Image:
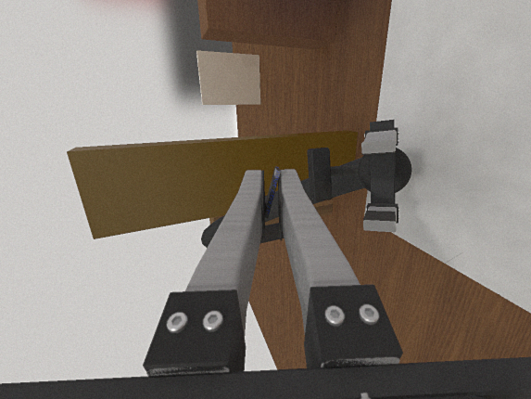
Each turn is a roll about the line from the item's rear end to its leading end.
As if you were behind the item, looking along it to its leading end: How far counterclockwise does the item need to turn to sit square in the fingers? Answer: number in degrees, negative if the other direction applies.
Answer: 16

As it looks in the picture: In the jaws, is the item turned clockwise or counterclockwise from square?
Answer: Clockwise
